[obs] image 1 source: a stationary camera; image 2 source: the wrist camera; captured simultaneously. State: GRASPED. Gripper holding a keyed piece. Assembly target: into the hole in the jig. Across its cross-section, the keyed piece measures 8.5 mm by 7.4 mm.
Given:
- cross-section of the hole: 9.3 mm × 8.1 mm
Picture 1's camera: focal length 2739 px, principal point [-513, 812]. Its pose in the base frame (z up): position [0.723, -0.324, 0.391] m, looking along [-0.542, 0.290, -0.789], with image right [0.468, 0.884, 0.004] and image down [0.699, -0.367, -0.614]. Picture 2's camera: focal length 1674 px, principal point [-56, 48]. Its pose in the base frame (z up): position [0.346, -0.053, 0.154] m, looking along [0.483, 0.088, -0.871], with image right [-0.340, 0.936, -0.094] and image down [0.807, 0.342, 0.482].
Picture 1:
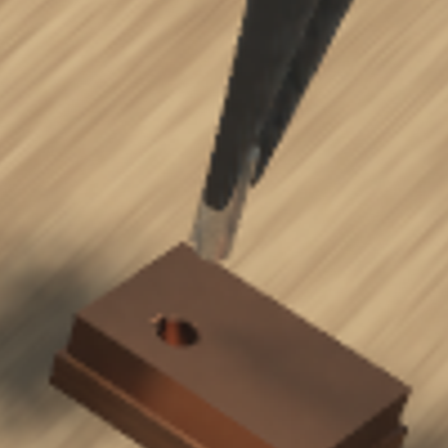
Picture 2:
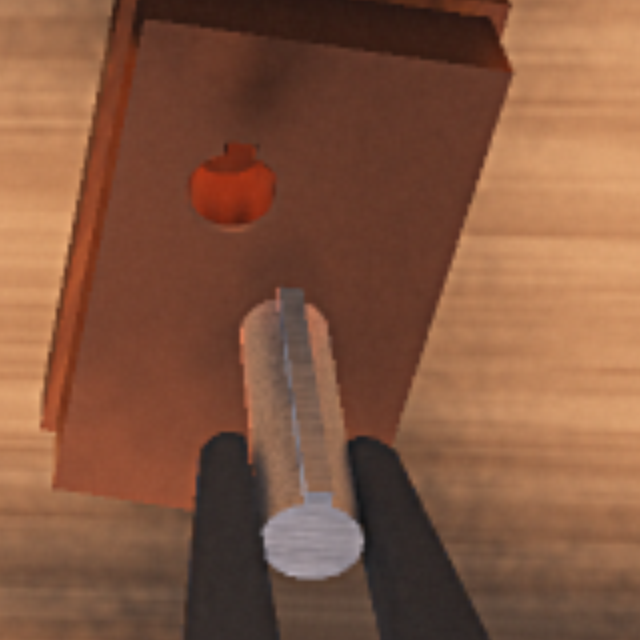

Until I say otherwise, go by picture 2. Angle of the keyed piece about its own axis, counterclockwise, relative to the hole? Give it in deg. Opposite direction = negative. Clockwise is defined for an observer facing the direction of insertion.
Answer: +6

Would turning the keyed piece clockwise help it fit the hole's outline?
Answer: Yes.

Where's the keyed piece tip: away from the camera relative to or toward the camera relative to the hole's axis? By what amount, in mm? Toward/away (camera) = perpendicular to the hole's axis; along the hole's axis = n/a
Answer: 1.5 mm away

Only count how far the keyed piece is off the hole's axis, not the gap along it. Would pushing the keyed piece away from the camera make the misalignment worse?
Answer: Yes

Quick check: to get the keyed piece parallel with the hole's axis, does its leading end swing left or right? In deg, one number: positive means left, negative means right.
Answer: 0
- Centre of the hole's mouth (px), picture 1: [178, 331]
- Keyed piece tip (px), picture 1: [212, 249]
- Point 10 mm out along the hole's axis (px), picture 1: [188, 293]
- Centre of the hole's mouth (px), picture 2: [232, 193]
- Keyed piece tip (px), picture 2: [284, 333]
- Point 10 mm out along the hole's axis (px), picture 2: [238, 255]
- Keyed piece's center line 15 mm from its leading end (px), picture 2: [300, 455]
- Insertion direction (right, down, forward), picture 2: [0.09, -0.48, 0.87]
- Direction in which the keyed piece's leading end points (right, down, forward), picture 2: [0.09, -0.48, 0.87]
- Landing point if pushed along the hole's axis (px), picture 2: [266, 203]
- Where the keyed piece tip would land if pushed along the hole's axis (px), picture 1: [191, 325]
